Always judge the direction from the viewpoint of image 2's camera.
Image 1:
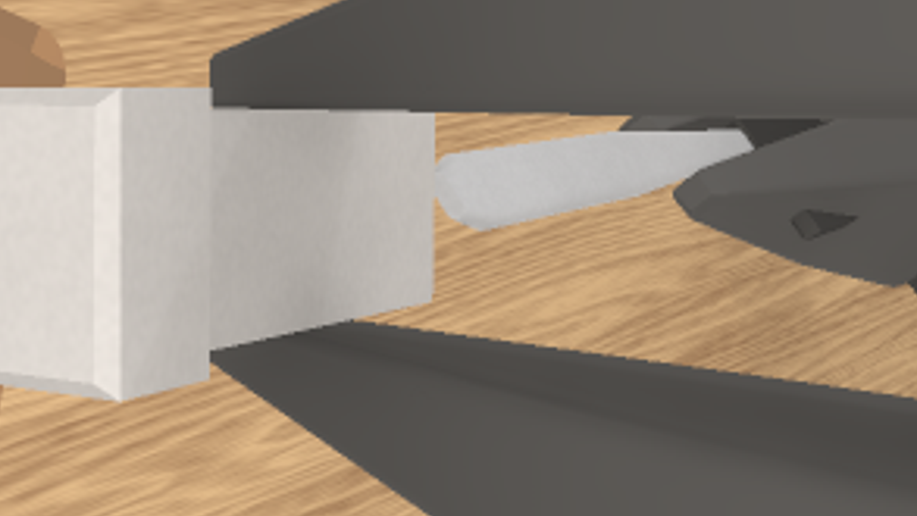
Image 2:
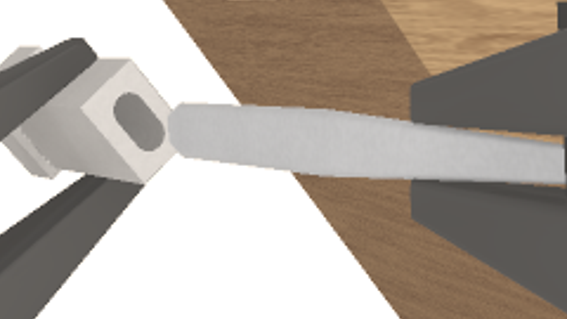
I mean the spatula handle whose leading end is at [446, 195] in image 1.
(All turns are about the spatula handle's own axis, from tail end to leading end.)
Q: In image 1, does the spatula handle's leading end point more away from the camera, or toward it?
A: Toward
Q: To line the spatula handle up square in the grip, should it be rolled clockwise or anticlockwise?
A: Clockwise
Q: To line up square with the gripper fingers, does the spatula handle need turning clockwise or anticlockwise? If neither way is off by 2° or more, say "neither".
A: Clockwise
